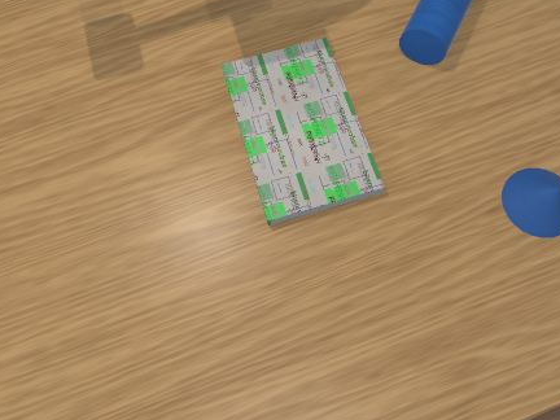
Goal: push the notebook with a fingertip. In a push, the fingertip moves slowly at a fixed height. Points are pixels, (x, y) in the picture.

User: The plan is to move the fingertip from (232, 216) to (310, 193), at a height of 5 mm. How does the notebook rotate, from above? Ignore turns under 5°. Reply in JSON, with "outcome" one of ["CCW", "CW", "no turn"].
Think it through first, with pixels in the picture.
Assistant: In the picture, it goes mostly right.
The center of mass is at (298, 126).
The push's line passes below the center of mass.
Pushing right, below the center of mass, turns it counterclockwise.
Answer: {"outcome": "CCW"}
